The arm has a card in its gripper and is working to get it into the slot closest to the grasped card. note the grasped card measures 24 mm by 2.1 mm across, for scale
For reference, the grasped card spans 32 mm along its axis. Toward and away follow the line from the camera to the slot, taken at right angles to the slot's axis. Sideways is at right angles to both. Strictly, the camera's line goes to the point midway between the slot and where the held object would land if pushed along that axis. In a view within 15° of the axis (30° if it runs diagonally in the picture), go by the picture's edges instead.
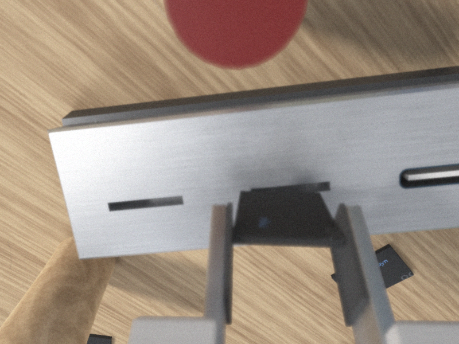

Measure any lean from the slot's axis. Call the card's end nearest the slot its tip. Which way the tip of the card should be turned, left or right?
It should be turned to the left.
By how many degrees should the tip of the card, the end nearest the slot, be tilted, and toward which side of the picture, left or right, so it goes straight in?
3° to the left
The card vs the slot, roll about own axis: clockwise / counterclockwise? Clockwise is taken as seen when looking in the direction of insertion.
Clockwise
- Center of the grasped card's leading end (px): (279, 194)
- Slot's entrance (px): (290, 189)
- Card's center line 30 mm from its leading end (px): (286, 238)
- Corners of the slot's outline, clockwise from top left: (250, 188), (330, 181), (330, 190), (251, 198)
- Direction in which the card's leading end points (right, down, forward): [0.09, -0.26, 0.96]
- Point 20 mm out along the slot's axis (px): (300, 213)
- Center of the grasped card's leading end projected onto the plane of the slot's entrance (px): (278, 190)
